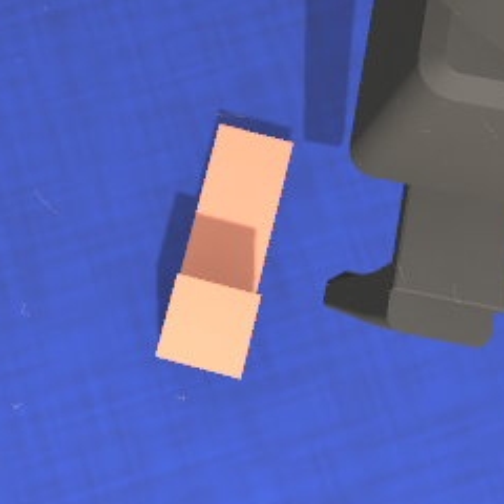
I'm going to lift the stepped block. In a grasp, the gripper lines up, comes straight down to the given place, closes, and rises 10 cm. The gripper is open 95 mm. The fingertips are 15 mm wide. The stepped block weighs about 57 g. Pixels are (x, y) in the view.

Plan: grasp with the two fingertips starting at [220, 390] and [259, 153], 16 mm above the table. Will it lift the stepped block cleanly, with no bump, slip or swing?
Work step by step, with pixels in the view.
Way in: clear.
The fingers overlap it by 28 mm from their tips.
Width at the pads: 30 mm
Once gripped, the pads press on it head-on.
Weight: about 57 g
Center of mass: [216, 288], 19 mm horizontally from the middle of where it's gripped
The pads can hold that.
Answer: Yes
